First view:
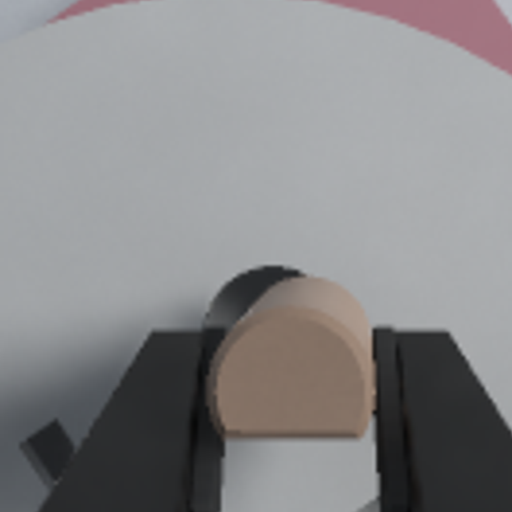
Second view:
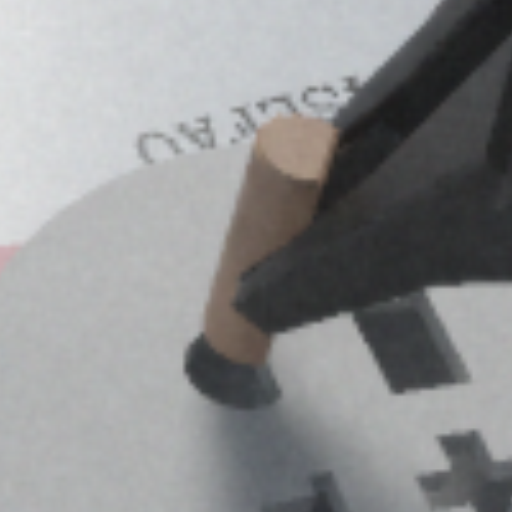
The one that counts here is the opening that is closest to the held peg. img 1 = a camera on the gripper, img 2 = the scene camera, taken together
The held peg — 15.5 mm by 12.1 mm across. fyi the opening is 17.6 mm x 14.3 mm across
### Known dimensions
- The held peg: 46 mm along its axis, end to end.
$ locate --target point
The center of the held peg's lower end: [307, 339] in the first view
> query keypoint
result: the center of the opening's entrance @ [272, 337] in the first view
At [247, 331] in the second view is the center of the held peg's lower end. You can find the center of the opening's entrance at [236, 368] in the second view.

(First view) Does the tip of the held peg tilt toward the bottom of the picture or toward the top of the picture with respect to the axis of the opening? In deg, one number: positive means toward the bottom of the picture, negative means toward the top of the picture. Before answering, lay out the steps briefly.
Tip at [307, 339]
30 mm back along its center line: [297, 370]
If it were straight, that would be at [307, 363]
The difference has a component of 7.0 px toward the bottom of the picture
At about 10.02 px/mm, that's 7.0 / 10.02 = 0.7 mm
Its rear end leans asin(0.7 / 30) = 1° that way, so its tip points toward the top of the picture
Answer: -1
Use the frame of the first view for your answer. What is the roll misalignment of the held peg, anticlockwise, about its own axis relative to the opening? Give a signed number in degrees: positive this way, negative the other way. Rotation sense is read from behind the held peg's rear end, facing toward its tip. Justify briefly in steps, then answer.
Across its tip, its midline runs from [252, 339] to [363, 340]
Matched to the opening, that would run from [261, 371] to [353, 308]
So it's rolled about 35° clockwise
Answer: -35
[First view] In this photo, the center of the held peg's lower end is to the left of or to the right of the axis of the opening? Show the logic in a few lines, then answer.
Tip at [307, 339], opening at [272, 337]
Gap along the axis ≈ 4.5 mm
Pushed straight in, it lands at [307, 337]
Its miss has a component of 35.1 px to the right
Scale that way ≈ 8.07 px/mm
Offset = 35.1 / 8.07 = 4.3 mm
Answer: Right
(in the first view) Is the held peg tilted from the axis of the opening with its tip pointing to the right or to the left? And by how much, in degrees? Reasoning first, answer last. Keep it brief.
Tip at [307, 339]
30 mm back along its center line: [297, 370]
If it were straight, that would be at [307, 363]
The difference has a component of 9.5 px to the left
At about 9.87 px/mm, that's 9.5 / 9.87 = 1.0 mm
Its rear end leans asin(1.0 / 30) = 2° that way, so its tip points to the right
Answer: 2° right
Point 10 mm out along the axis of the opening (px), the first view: [270, 344]
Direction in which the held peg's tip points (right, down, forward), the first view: [0.04, 0.04, 1.00]
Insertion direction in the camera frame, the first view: [0.01, 0.06, 1.00]
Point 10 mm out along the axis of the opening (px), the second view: [247, 328]
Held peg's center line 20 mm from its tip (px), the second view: [271, 253]
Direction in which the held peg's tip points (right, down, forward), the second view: [-0.06, 0.69, 0.72]
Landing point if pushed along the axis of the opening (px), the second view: [242, 349]
